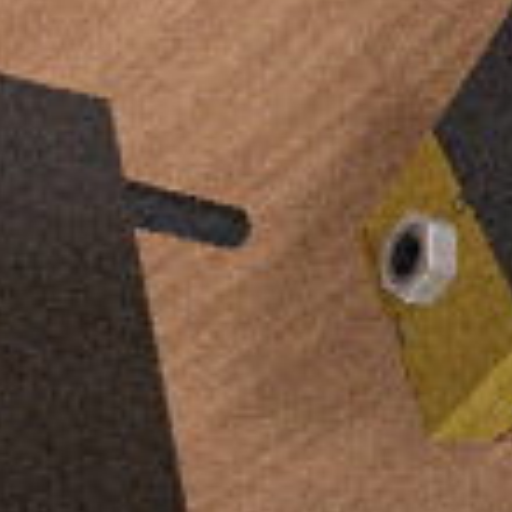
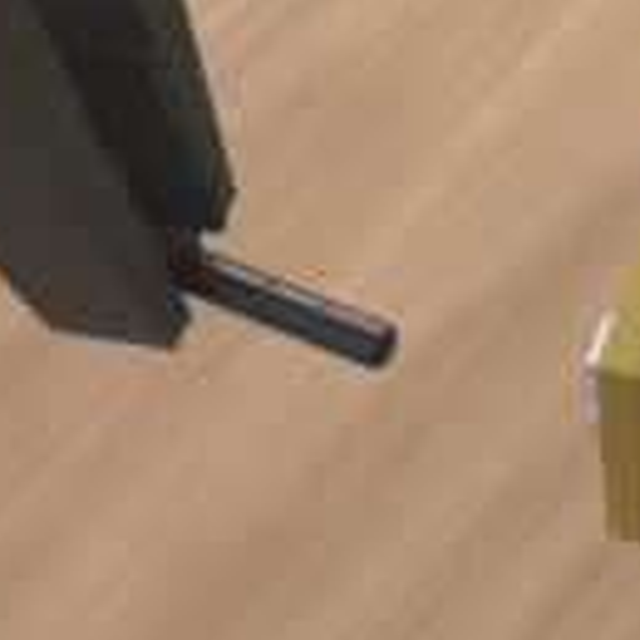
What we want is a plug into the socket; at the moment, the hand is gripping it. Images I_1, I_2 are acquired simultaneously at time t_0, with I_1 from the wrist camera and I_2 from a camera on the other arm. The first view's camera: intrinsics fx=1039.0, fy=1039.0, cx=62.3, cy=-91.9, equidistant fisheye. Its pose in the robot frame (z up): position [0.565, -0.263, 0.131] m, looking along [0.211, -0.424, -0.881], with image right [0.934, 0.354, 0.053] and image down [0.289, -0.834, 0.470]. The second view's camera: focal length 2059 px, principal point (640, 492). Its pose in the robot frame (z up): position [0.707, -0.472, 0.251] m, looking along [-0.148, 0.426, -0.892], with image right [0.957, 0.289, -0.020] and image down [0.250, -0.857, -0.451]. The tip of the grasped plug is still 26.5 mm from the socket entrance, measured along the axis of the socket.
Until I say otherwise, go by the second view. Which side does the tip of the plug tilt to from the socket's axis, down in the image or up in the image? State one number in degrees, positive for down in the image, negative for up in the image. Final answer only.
8
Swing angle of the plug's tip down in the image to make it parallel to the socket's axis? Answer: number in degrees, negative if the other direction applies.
-8
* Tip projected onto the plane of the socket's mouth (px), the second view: (588, 401)
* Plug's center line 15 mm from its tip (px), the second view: (284, 307)
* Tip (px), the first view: (241, 230)
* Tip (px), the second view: (390, 350)
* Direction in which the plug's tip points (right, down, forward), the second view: [0.92, 0.37, -0.12]
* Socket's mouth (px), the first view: (405, 255)
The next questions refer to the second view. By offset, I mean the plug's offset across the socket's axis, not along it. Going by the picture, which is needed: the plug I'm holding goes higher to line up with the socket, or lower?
higher
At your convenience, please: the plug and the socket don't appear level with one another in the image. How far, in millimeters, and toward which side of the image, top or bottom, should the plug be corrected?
Toward the top, 4.6 mm
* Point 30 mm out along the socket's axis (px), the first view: (235, 222)
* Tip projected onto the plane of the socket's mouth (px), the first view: (387, 257)
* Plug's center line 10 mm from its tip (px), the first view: (184, 216)
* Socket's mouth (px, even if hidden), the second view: (596, 364)
